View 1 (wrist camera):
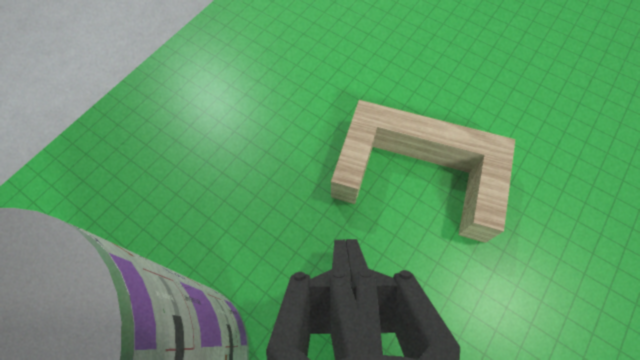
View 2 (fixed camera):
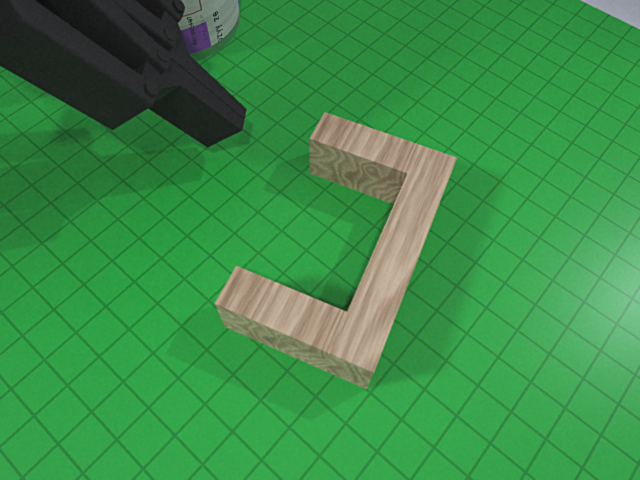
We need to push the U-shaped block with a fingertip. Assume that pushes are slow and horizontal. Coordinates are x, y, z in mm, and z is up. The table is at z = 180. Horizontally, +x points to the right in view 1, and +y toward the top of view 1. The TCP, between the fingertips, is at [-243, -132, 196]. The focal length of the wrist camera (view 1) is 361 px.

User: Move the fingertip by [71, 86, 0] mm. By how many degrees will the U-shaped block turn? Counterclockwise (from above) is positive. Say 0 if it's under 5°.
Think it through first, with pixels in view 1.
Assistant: The push goes from [345, 258] to [461, 112].
In view 1, it goes mostly up.
The center of mass is at [422, 158]. Projected to the push's height, it's at [424, 154].
The push's line passes through the center of mass.
Pushing up, through the center of mass, slides it with almost no turn.
Answer: 0
